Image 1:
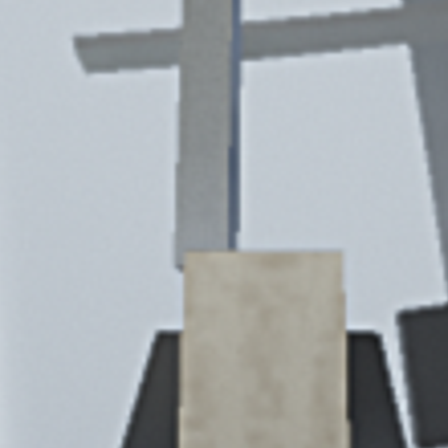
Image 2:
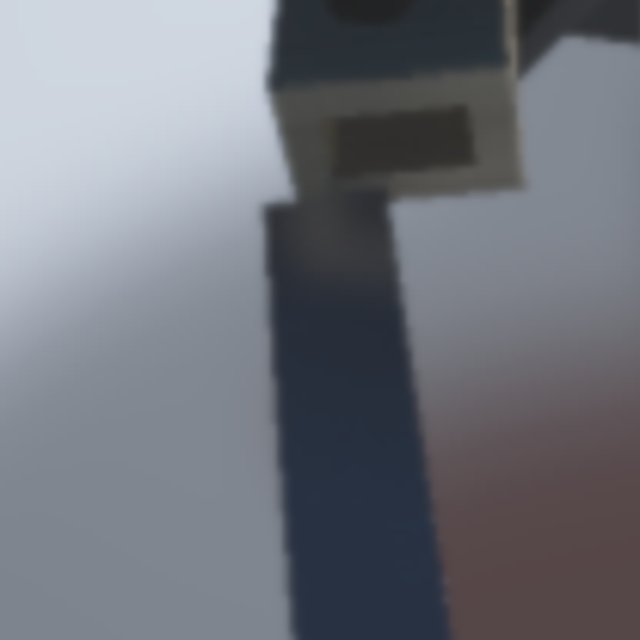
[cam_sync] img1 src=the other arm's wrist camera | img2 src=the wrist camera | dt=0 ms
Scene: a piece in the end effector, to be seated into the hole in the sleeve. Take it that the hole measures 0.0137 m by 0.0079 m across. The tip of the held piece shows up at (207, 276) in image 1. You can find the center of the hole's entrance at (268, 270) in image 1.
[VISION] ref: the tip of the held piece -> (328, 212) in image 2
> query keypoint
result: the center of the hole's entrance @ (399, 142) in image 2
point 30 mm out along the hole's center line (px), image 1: (270, 30)
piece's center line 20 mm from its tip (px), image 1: (210, 117)
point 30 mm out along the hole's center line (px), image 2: (396, 405)
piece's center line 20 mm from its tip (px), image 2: (344, 374)
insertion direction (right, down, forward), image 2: [-0.02, -0.62, 0.79]
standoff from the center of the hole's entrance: 0.0008 m
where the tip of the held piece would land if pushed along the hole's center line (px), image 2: (328, 206)
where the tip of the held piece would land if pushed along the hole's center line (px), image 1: (207, 282)
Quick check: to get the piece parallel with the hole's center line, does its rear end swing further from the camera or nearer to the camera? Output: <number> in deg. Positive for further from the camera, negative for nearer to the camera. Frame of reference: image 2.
1.3
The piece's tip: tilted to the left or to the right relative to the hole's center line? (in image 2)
left
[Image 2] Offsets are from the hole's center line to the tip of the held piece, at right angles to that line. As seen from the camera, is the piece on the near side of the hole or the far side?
far
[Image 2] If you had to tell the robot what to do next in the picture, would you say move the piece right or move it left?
I'd say move it right.
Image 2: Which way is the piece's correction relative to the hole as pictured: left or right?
Right
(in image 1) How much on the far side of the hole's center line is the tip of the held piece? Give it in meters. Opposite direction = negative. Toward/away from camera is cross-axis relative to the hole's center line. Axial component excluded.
0.0084
